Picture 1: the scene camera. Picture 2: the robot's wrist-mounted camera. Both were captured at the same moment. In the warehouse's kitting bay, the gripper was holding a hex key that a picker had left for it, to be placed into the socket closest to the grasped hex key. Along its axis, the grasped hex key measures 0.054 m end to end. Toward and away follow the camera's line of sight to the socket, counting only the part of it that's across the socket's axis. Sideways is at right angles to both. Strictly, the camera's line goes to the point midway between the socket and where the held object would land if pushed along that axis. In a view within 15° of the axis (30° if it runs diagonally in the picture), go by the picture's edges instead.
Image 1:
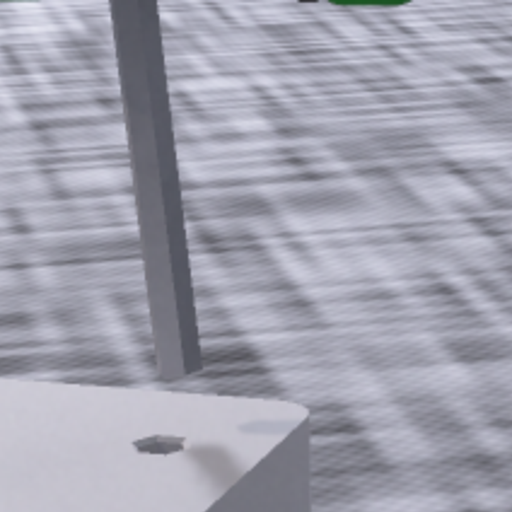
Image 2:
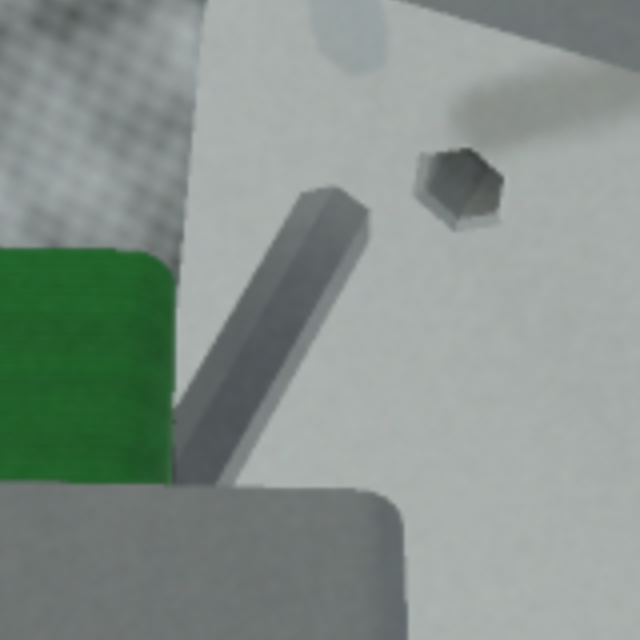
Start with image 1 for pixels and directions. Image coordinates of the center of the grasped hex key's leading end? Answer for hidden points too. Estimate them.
(180, 372)
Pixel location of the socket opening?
(161, 444)
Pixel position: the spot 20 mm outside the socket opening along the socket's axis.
(152, 236)
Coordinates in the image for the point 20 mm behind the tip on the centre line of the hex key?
(153, 165)
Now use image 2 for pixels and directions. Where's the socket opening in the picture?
(461, 188)
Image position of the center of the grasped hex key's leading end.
(337, 213)
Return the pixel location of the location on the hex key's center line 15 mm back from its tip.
(233, 396)
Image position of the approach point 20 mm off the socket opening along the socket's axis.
(325, 404)
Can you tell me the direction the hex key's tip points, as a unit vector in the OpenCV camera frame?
[0.40, -0.69, 0.60]
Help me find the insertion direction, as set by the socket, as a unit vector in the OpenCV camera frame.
[0.42, -0.63, 0.66]
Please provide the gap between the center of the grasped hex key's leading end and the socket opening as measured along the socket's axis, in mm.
5.6
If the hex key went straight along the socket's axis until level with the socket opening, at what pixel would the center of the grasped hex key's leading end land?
(374, 158)
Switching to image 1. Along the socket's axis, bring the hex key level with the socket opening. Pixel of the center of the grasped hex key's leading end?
(182, 428)
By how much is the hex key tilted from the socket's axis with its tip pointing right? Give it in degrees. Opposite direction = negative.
+5
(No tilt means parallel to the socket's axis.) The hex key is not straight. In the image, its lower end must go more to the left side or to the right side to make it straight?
left
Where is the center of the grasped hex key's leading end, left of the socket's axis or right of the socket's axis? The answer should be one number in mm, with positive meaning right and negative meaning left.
+2.1
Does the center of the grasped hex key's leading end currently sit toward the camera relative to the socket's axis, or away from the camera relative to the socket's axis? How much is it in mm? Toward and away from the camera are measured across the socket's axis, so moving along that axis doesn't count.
4.7 mm away
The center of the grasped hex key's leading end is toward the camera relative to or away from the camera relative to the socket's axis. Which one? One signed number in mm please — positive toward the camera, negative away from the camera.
-4.7
